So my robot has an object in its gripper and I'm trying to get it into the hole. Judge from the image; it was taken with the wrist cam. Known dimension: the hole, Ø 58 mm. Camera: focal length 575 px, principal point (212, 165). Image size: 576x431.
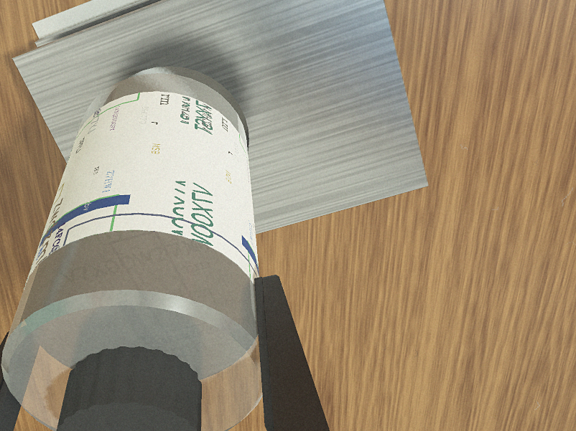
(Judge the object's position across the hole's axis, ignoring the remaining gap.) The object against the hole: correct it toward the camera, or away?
away
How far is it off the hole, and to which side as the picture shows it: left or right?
2.6 mm to the left
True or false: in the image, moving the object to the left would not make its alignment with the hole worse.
False
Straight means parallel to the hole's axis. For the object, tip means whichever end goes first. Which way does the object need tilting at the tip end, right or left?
Right
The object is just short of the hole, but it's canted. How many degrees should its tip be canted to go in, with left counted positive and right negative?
-6°
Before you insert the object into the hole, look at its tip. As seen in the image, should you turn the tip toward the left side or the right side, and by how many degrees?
The right side, 6 degrees
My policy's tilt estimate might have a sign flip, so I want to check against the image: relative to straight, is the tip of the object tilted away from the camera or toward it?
The tip is tilted toward the camera.
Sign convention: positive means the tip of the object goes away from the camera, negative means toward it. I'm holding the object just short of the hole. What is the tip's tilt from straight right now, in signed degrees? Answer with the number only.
-9
